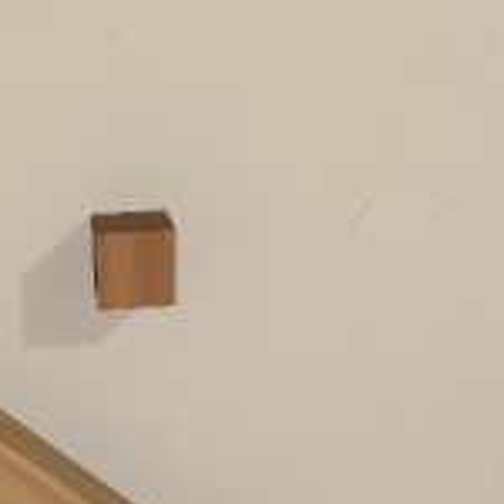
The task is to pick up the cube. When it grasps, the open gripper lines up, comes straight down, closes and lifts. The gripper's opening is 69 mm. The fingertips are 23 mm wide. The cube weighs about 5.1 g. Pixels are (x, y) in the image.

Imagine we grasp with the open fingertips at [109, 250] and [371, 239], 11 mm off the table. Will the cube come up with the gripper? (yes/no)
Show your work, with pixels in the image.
Way in: a finger hits the cube at [98, 307].
Answer: no
